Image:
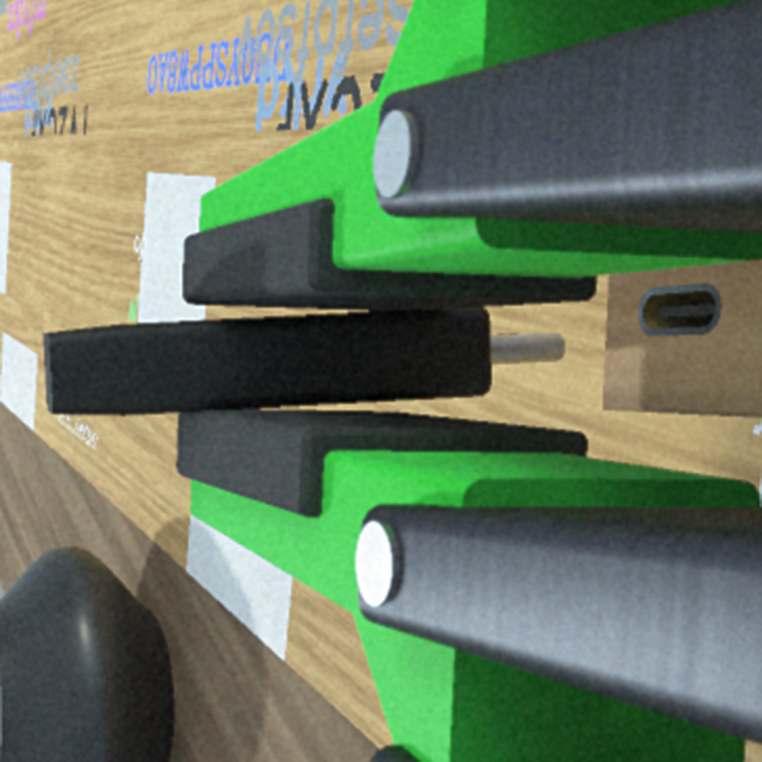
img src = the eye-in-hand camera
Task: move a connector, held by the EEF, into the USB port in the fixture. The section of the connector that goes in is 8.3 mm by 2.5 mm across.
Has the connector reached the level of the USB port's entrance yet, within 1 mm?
Yes
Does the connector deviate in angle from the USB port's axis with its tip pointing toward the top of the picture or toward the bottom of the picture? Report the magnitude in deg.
Up, 5°
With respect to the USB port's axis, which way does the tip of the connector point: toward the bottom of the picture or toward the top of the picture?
Up
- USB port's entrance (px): (678, 310)
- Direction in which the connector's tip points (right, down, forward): [1.00, -0.06, 0.07]
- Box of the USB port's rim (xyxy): [643, 290, 716, 329]
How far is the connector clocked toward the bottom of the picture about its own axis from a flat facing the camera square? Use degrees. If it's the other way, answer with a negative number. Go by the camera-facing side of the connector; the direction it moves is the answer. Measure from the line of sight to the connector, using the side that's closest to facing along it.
1
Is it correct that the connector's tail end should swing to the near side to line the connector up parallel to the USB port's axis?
Yes
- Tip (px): (547, 346)
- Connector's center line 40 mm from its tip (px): (95, 370)
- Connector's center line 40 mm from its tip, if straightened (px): (109, 333)
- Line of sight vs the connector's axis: 67°
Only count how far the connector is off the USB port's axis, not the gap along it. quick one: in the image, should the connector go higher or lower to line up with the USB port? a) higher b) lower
a
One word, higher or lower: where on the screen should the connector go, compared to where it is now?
higher
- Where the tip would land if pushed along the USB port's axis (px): (555, 347)
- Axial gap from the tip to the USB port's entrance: 1 mm
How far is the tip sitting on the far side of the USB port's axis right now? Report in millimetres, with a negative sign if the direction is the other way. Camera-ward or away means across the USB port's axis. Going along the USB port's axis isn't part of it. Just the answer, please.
16
